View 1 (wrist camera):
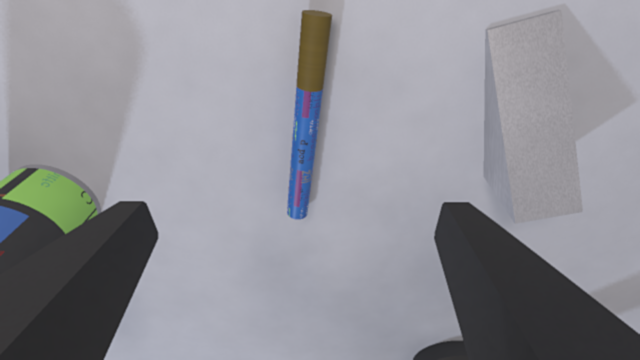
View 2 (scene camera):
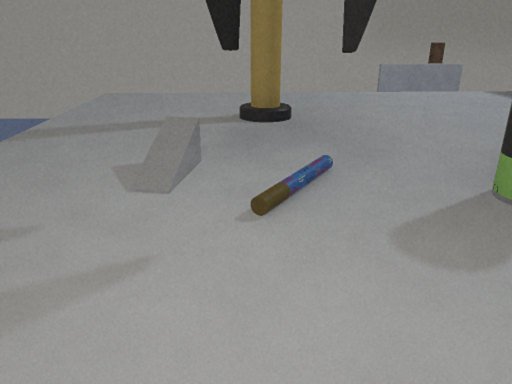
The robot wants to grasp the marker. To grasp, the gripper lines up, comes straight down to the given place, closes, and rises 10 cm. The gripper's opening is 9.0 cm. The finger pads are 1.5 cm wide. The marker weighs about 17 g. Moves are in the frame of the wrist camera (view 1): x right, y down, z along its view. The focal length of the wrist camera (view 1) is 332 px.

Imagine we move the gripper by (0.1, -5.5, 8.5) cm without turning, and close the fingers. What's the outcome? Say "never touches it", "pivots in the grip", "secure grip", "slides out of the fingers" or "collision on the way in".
never touches it
